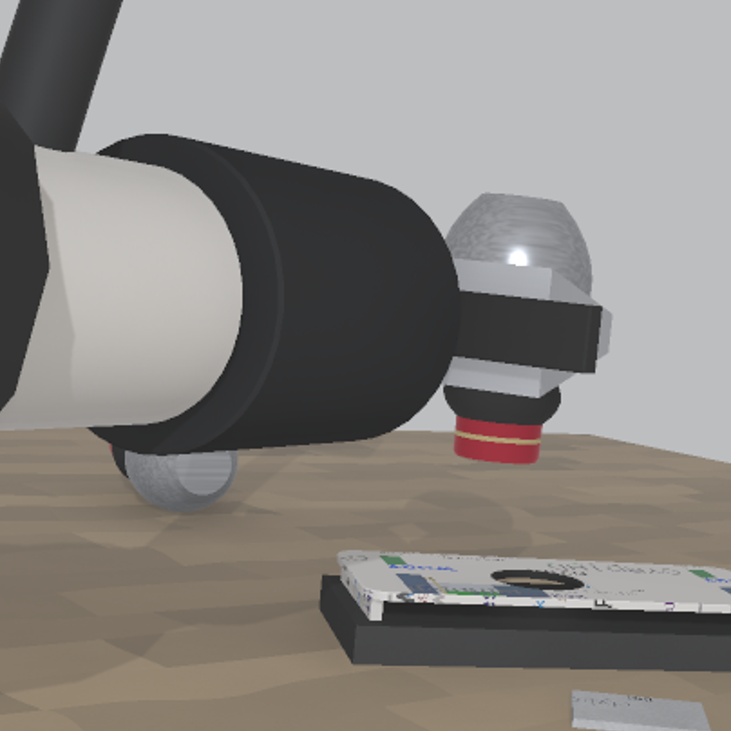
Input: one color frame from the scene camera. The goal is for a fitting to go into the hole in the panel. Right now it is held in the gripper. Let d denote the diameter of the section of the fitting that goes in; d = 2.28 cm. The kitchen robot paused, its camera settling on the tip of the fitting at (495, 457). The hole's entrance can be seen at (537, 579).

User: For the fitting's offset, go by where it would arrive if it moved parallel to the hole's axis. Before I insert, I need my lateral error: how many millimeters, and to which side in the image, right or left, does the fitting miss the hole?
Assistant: 15 mm, left
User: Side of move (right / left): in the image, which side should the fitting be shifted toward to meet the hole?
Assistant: Right
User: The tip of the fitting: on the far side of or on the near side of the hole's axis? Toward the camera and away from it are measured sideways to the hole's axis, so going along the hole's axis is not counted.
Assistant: Near side
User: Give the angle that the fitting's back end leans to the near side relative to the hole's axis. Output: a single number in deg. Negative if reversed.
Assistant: 0
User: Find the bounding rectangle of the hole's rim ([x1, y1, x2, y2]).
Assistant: [494, 570, 580, 589]
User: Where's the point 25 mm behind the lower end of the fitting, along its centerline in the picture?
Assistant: (505, 363)
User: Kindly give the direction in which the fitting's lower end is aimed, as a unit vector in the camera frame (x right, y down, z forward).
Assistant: [-0.11, 0.99, 0.11]
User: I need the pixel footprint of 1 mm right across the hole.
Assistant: 3.6
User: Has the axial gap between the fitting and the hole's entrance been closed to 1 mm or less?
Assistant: No
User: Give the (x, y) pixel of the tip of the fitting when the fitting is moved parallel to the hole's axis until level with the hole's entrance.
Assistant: (482, 585)
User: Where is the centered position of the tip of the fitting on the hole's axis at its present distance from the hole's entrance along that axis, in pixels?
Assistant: (550, 456)
